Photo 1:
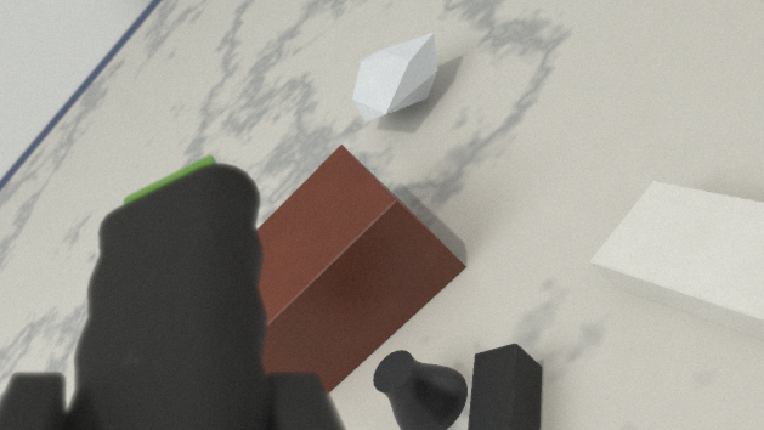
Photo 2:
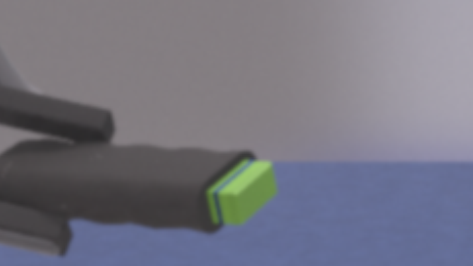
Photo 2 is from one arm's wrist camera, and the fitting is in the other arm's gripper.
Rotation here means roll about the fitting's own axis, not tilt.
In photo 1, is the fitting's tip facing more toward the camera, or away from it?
Away

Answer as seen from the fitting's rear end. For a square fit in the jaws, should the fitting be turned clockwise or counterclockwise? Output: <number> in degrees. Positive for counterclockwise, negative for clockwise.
-32

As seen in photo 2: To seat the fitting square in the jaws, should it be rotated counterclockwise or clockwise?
Counterclockwise

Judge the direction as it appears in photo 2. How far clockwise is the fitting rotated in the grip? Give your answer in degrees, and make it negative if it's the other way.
+32
